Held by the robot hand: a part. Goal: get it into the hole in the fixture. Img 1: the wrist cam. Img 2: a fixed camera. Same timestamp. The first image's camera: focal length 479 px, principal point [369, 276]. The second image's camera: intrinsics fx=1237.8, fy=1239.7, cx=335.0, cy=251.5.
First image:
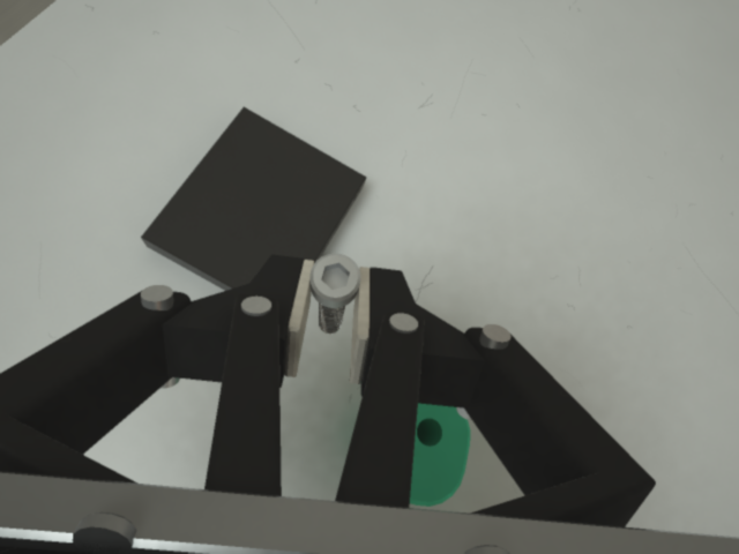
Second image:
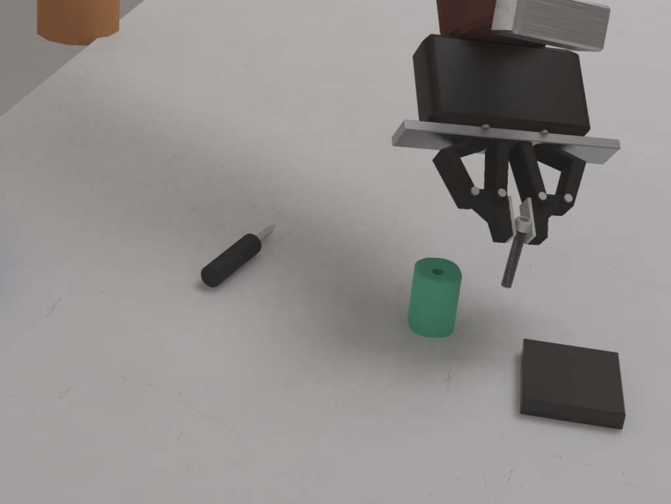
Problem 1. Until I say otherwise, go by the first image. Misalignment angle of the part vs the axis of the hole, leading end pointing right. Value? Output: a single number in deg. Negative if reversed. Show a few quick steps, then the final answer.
Leading end at [329, 323]
30 mm back along its center line: [333, 290]
If it were straight, that would be at [348, 292]
The difference has a component of 14.8 px left
At about 4.97 px/mm, that's 14.8 / 4.97 = 3.0 mm
Its tail end leans asin(3.0 / 30) = 6° that way, so its leading end points right
Final answer: 6
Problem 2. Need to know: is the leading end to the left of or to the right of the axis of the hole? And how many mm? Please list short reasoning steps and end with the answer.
Leading end at [329, 323], hole at [429, 432]
Gap along the axis ≈ 3.6 mm
Pushed straight in, it lands at [328, 326]
Its miss has a component of 100.8 px left
Scale that way ≈ 3.72 px/mm
Offset = 100.8 / 3.72 = 27.1 mm
Final answer: Left, 27.1 mm
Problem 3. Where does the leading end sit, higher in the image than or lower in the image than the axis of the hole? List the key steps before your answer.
Leading end at [329, 323], hole at [429, 432]
Gap along the axis ≈ 3.6 mm
Pushed straight in, it lands at [328, 326]
Its miss has a component of 104.0 px toward the top of the picture
Scale that way ≈ 3.88 px/mm
Offset = 104.0 / 3.88 = 26.8 mm
Final answer: Higher
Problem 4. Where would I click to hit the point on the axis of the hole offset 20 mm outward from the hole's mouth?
[458, 432]
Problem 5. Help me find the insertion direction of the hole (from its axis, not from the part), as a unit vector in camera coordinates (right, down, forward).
[-0.20, 0.30, 0.93]
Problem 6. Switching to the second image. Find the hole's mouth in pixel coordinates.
[438, 272]
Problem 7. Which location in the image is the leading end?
[506, 285]
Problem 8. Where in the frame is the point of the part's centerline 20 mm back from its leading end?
[515, 252]
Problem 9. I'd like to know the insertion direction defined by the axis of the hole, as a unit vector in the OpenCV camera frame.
[-0.09, 0.89, 0.46]
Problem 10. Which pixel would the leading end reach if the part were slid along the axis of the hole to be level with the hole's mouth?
[504, 291]
